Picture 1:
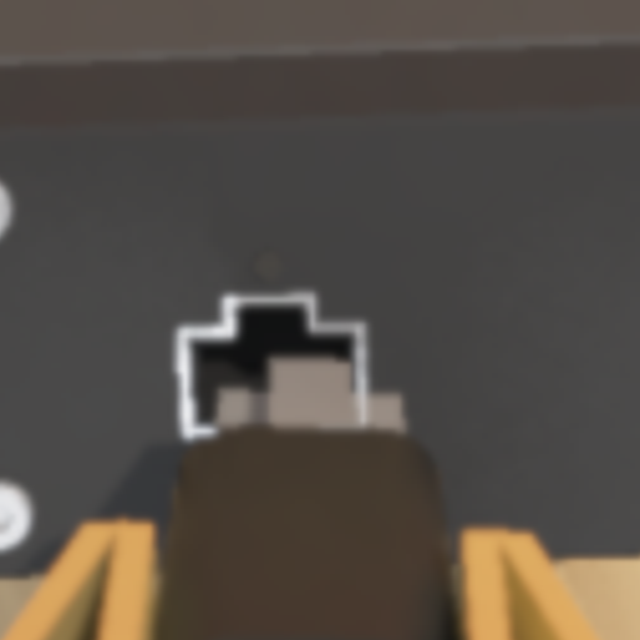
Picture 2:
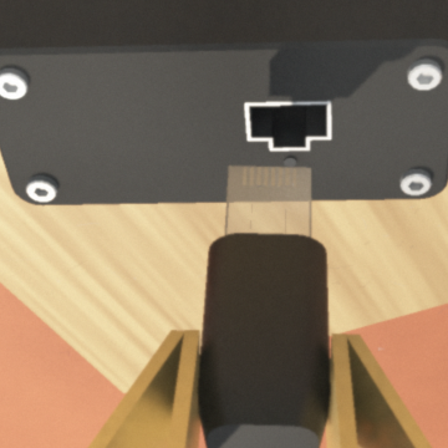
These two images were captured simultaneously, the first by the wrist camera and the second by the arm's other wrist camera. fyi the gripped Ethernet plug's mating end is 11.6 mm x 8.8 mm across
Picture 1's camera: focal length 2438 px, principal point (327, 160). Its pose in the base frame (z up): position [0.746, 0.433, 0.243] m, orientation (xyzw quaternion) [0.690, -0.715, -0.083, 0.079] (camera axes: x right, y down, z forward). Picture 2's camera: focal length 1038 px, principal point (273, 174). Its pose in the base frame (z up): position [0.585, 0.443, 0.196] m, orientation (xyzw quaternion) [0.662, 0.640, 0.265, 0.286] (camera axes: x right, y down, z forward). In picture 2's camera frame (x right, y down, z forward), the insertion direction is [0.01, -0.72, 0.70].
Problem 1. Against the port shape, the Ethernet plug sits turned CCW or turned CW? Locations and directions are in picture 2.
CW

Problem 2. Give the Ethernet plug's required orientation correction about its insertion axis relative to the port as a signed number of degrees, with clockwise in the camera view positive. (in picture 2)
-3°
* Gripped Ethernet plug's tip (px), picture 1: (309, 439)
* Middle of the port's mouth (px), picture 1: (273, 379)
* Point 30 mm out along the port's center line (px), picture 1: (261, 540)
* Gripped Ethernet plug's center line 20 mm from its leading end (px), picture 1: (307, 558)
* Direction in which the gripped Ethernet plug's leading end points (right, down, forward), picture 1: [0.00, -0.23, 0.97]
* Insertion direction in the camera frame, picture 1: [0.00, -0.23, 0.97]
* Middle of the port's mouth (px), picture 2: (288, 121)
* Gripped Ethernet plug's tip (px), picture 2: (269, 181)
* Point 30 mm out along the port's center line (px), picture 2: (287, 276)
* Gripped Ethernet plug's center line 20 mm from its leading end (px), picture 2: (266, 292)
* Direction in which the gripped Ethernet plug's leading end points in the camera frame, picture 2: [0.02, -0.72, 0.70]
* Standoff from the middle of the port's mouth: 12.6 mm
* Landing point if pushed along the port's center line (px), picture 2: (271, 121)
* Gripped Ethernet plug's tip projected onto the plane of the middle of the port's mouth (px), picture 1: (311, 379)
